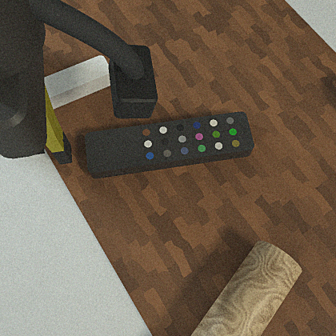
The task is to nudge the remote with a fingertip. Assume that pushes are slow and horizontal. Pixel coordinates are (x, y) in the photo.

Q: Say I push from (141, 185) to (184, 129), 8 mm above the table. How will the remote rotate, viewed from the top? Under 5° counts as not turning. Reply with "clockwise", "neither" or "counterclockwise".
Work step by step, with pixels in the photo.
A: In the photo, it goes mostly up.
The center of mass is at (169, 144).
The push's line passes through the center of mass.
Pushing up, through the center of mass, slides it with almost no turn.
Answer: neither
